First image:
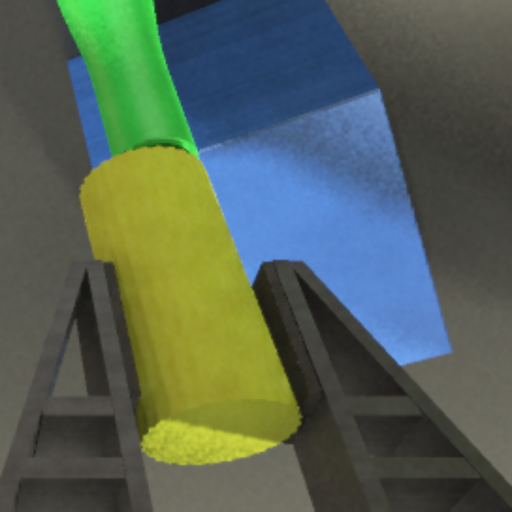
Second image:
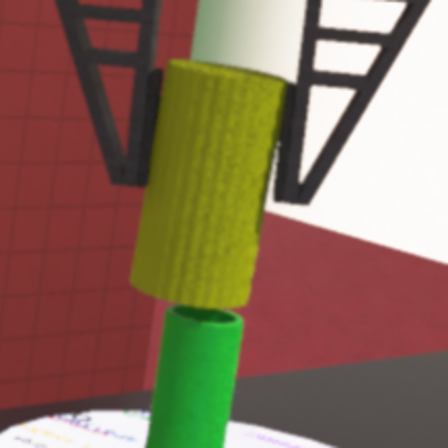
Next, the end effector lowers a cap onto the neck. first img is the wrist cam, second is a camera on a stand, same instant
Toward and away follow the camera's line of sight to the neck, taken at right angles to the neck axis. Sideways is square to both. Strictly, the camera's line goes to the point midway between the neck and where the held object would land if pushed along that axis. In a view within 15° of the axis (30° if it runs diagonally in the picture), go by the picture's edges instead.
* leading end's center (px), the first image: (142,186)
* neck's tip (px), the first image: (157,165)
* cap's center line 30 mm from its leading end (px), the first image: (218,426)
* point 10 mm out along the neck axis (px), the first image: (177,229)
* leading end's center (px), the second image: (188,290)
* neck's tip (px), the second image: (204,314)
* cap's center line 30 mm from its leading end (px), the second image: (227,76)
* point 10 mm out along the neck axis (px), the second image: (215,244)
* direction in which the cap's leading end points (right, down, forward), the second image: [-0.14, 0.96, 0.22]
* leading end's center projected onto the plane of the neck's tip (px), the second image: (185,311)
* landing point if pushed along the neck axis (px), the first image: (136,167)
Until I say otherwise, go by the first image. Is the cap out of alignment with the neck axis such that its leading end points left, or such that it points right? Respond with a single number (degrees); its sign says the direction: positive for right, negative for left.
-1
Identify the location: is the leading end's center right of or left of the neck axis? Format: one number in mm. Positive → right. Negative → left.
-2.6
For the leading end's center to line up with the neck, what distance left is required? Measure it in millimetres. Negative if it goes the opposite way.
-2.6
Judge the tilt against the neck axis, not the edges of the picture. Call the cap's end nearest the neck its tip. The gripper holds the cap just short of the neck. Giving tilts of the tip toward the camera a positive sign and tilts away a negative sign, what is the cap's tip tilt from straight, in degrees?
+2°
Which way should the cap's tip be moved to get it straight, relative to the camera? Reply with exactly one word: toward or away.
away
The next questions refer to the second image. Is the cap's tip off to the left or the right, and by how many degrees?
The left, 2°
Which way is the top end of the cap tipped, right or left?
It's tipped right.
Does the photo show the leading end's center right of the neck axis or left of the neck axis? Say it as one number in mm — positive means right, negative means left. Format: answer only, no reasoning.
-2.7
